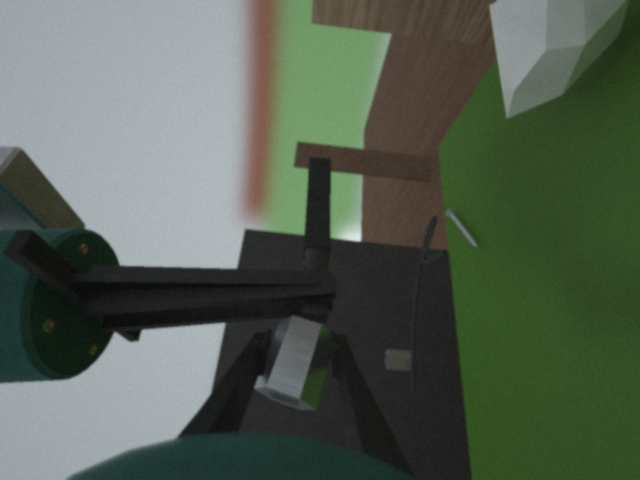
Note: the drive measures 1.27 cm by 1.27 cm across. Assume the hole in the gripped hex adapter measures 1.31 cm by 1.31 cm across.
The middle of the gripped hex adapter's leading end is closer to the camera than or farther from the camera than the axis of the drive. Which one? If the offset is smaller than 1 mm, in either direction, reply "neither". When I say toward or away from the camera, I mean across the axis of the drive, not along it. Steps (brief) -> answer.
Leading end at (307, 329), drive at (314, 318)
Gap along the axis ≈ 5.5 mm
Pushed straight on, it lands at (307, 318)
Its miss has a component of 0.0 px closer to the camera
Scale that way ≈ 0.73 px/mm
Offset = 0.0 / 0.73 = 0.0 mm
Answer: neither

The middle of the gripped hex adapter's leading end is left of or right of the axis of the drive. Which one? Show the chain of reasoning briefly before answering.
Leading end at (307, 329), drive at (314, 318)
Gap along the axis ≈ 5.5 mm
Pushed straight on, it lands at (307, 318)
Its miss has a component of 6.6 px left
Scale that way ≈ 2.05 px/mm
Offset = 6.6 / 2.05 = 3.2 mm
Answer: Left

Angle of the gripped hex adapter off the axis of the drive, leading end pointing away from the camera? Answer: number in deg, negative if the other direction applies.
3
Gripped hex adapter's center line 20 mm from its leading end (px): (293, 372)
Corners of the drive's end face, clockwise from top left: (301, 313), (328, 314), (326, 323), (301, 322)
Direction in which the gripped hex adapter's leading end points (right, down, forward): [0.29, -0.74, 0.61]
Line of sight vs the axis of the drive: 70 deg
